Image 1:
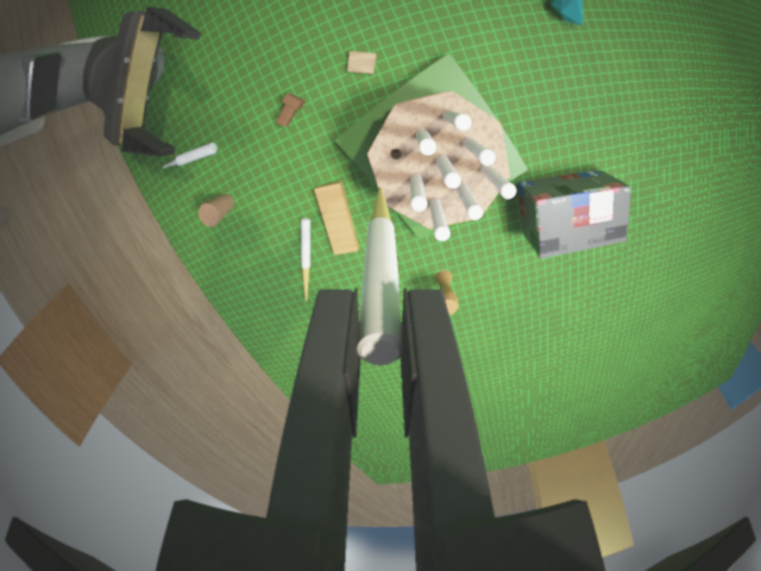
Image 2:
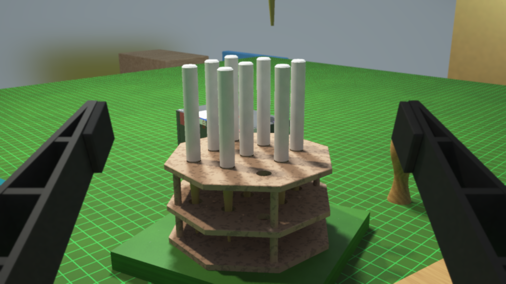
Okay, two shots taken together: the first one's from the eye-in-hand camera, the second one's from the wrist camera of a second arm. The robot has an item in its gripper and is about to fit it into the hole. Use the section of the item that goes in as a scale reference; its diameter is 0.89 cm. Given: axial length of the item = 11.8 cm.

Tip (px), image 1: (380,188)
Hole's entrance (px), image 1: (395,154)
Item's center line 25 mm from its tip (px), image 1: (380,203)
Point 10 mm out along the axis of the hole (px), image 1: (395,156)
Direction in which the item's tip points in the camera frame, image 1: [0.00, -0.56, 0.83]
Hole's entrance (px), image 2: (263,173)
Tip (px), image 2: (272,25)
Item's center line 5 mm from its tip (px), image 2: (272,16)
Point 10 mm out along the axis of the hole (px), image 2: (263,158)
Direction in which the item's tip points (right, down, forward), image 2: [0.04, 0.97, 0.23]
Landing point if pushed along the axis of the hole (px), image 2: (271,175)
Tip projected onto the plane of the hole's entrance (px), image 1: (388,156)
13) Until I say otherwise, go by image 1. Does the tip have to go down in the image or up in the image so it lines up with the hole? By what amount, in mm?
2.6 mm up
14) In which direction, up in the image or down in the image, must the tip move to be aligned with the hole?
Up
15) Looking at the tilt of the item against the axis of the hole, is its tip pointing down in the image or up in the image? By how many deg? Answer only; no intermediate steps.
0°
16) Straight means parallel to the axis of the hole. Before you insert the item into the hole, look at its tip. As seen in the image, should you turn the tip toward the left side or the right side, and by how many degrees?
The right side, 4 degrees
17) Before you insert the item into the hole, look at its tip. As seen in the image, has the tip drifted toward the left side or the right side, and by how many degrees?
The left side, 4 degrees
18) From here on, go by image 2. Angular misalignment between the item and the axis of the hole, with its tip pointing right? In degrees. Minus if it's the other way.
2
